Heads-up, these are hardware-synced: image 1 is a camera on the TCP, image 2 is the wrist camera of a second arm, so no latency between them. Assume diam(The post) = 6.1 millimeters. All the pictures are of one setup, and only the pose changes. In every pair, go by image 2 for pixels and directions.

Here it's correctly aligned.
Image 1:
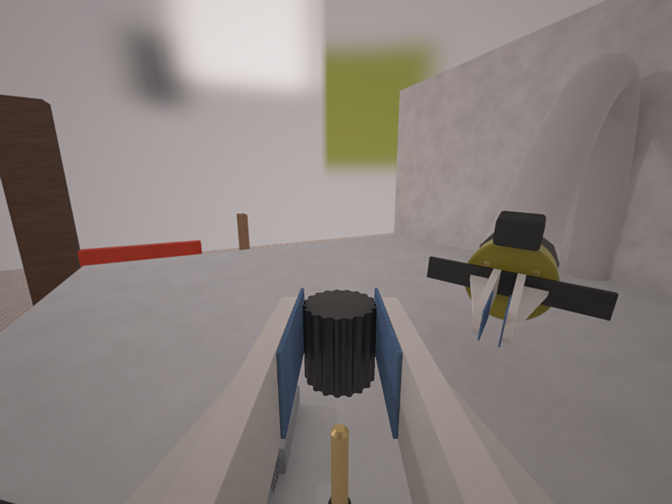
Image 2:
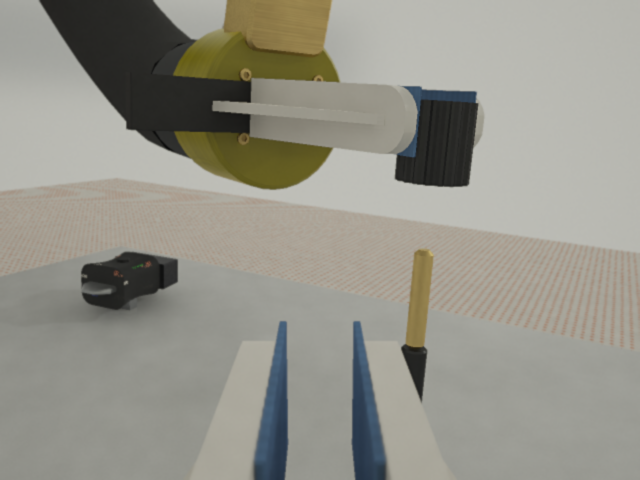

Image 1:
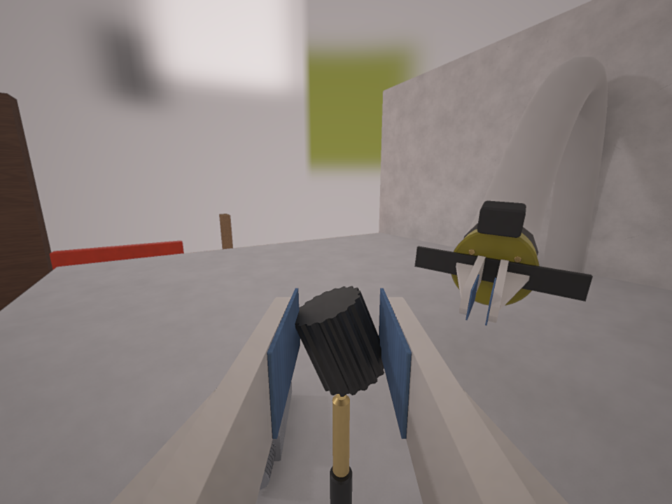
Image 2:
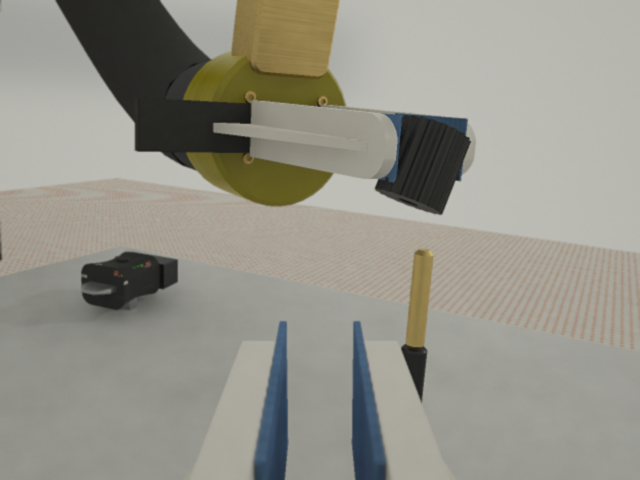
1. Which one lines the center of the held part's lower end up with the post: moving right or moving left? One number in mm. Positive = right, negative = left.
6.3
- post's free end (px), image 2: [424, 249]
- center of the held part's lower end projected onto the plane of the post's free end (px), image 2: [403, 246]
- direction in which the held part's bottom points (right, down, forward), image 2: [-0.37, 0.93, 0.01]

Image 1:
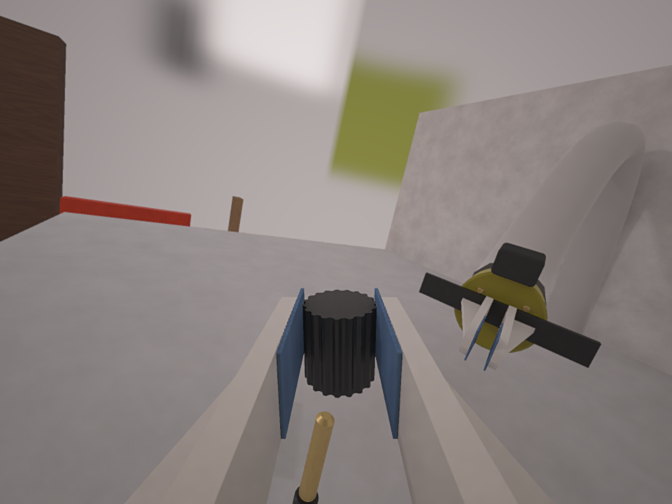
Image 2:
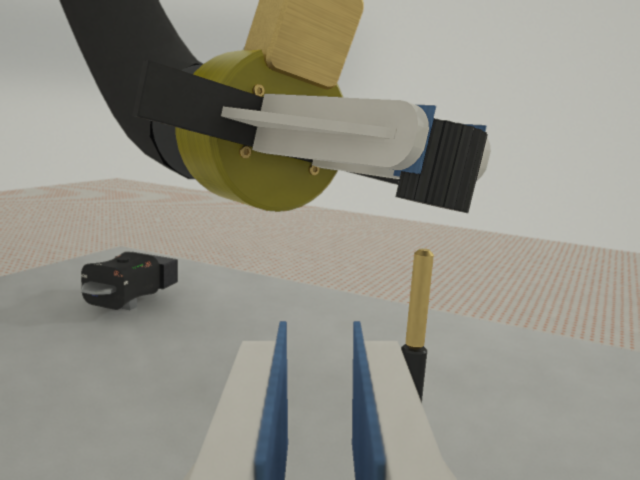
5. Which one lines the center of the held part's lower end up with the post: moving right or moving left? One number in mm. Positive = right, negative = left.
-0.7
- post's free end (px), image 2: [424, 249]
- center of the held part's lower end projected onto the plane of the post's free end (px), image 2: [426, 251]
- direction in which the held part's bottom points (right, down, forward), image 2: [-0.22, 0.97, 0.08]

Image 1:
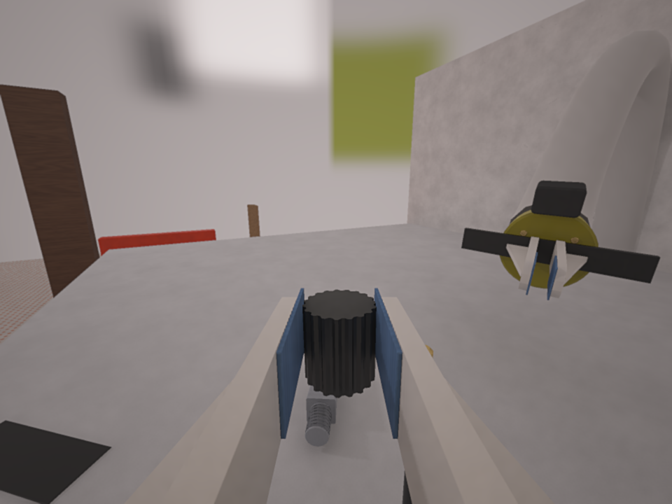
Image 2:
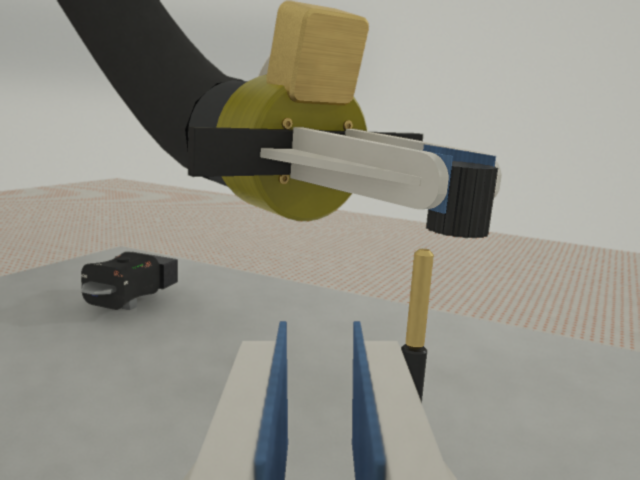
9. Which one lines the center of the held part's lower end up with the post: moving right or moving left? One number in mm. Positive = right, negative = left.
-9.7
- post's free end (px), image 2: [424, 249]
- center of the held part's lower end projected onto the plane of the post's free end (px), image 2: [456, 232]
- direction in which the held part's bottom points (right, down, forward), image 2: [-0.08, 0.97, 0.23]

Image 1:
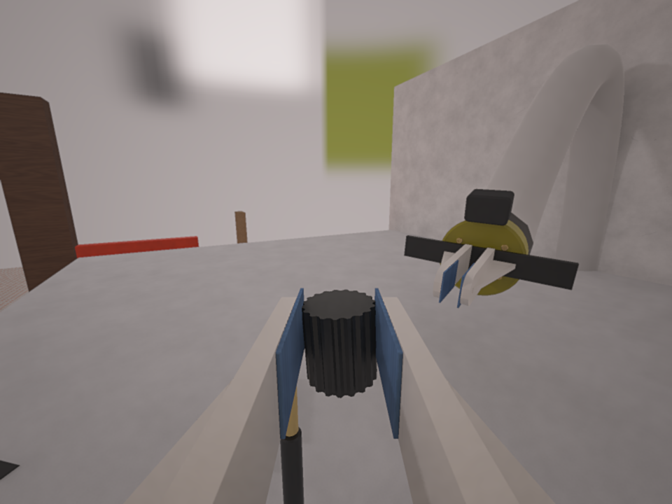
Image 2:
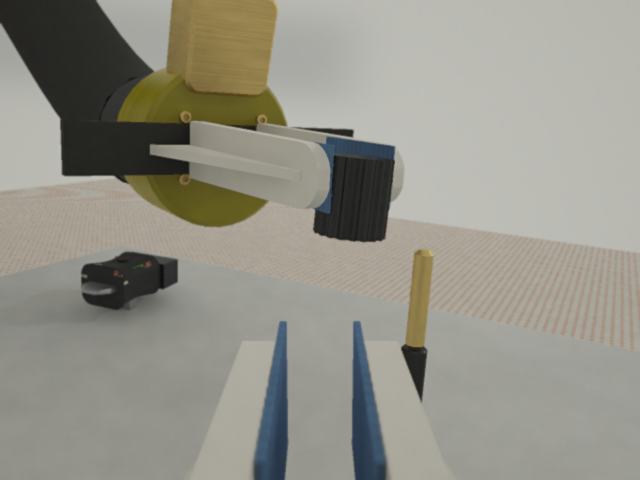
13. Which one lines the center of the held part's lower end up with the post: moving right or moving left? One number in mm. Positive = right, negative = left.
23.0
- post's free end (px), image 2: [424, 249]
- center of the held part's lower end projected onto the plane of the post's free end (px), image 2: [348, 245]
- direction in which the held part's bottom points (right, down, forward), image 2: [-0.10, 0.98, 0.19]
